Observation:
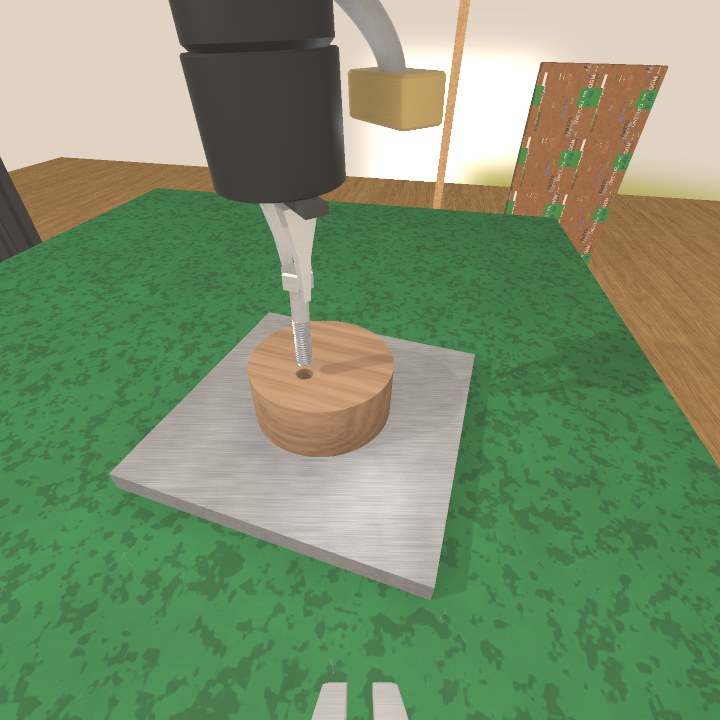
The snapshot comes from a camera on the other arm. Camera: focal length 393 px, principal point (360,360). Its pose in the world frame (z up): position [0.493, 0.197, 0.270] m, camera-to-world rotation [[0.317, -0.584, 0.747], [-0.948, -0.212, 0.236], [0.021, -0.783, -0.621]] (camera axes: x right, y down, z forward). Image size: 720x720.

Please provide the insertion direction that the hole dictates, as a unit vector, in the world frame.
[0.00, 0.00, -1.00]
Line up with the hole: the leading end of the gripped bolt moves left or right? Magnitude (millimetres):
0 mm
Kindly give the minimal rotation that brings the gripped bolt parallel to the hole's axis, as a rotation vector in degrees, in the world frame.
[0, 0, 0]
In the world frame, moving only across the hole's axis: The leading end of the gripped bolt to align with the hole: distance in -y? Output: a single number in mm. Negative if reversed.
-1
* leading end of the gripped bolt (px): (304,361)
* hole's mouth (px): (305,373)
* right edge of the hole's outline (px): (313,372)
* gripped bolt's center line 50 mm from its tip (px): (299,300)
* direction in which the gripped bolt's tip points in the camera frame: [-0.02, 0.78, 0.62]
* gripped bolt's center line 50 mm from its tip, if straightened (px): (299,300)
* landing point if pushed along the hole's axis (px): (305,374)
